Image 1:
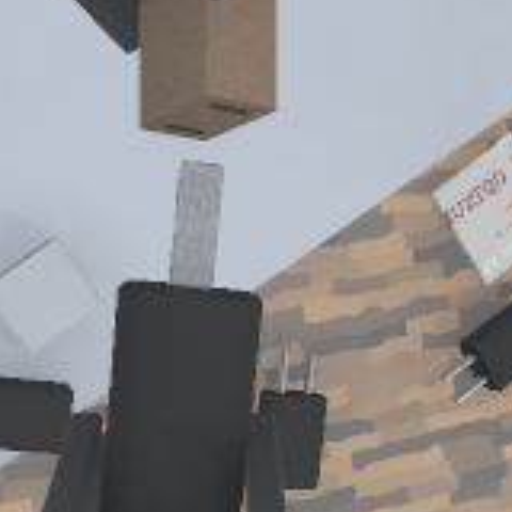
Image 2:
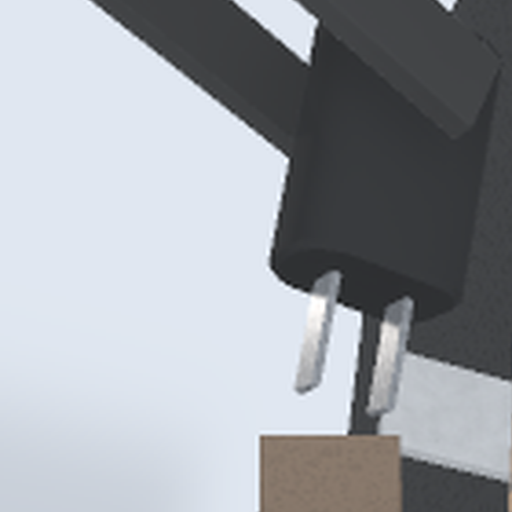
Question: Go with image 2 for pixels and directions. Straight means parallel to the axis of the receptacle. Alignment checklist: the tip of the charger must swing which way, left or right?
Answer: right

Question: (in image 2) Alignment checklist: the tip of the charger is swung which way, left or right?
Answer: left

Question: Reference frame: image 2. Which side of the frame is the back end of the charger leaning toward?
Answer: Right

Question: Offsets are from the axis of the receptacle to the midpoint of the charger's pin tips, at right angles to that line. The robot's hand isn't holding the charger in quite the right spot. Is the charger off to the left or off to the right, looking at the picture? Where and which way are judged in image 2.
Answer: It's off to the right.

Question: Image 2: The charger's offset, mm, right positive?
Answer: 1.8 mm

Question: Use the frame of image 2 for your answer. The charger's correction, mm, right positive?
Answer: -1.8 mm
